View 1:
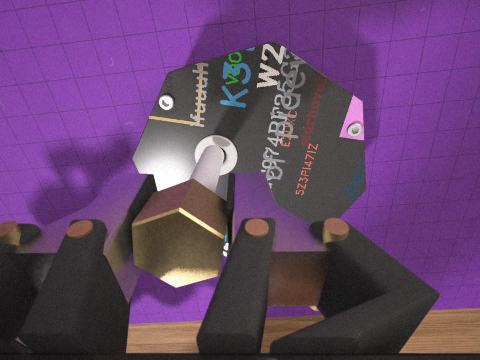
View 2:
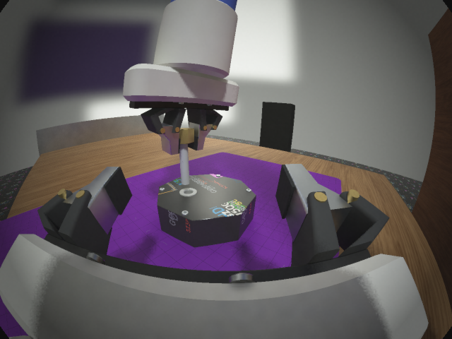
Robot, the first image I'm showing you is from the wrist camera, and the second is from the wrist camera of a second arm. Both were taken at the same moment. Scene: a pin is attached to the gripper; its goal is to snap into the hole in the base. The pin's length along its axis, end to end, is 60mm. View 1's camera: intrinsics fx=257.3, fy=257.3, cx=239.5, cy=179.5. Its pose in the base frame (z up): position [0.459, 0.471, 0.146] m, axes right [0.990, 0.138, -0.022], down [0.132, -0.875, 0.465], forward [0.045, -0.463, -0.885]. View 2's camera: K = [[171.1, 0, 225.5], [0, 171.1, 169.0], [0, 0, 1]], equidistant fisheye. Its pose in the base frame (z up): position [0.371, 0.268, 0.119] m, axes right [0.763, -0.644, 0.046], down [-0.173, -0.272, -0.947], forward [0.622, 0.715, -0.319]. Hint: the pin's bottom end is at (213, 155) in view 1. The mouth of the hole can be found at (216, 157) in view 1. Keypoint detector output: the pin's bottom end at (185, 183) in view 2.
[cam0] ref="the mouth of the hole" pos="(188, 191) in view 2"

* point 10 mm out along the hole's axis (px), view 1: (213, 165)
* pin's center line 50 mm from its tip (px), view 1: (187, 224)
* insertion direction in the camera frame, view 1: [0.02, -0.46, 0.89]
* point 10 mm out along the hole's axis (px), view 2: (187, 183)
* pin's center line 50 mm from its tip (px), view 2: (183, 138)
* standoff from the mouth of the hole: 8.8 mm
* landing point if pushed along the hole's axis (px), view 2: (185, 190)
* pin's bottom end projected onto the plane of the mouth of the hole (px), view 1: (215, 148)
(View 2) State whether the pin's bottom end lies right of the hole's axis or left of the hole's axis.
left
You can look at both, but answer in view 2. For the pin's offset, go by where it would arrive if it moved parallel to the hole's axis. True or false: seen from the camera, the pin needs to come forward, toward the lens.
True
